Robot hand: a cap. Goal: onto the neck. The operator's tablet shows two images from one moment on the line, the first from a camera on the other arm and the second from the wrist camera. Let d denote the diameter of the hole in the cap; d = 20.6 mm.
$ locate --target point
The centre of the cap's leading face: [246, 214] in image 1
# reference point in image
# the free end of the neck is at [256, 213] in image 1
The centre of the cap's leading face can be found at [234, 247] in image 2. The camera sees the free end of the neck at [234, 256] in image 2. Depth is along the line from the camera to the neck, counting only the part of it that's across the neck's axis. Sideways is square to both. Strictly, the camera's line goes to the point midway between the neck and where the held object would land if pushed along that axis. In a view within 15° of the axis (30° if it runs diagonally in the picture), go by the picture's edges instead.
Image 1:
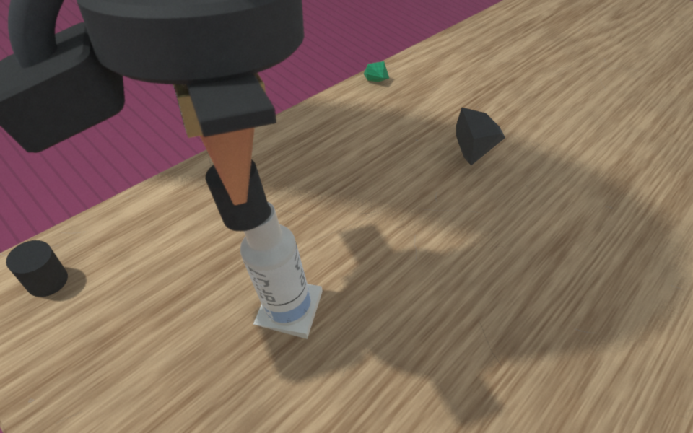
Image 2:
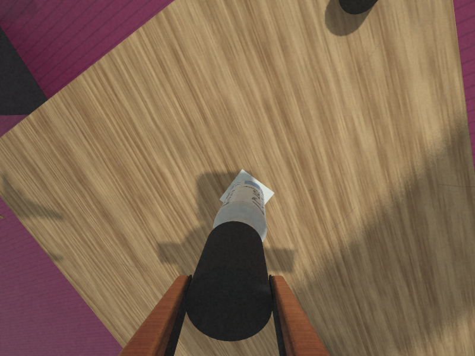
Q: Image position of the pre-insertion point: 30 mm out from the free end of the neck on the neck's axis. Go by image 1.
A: [242, 171]
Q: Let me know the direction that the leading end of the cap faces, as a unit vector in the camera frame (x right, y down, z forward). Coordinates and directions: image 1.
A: [0.11, 0.71, 0.69]
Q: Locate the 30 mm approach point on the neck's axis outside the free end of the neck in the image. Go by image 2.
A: [221, 319]
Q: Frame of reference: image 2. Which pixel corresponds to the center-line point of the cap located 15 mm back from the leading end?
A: [232, 270]
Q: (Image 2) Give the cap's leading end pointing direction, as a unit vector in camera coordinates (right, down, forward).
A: [0.02, -0.18, 0.98]
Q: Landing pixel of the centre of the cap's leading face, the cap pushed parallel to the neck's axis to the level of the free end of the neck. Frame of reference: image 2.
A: [234, 246]
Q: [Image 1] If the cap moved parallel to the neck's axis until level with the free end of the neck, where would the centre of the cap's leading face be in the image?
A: [247, 216]
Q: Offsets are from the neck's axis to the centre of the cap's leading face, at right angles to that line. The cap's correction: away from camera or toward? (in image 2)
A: Away from the camera.
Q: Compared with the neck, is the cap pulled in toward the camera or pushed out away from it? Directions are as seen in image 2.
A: Pulled in
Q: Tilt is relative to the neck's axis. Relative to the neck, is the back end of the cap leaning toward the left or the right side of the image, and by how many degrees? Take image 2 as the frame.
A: Toward the right side, 4 degrees
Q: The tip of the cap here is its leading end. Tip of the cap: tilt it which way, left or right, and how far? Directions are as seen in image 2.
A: 4° to the right
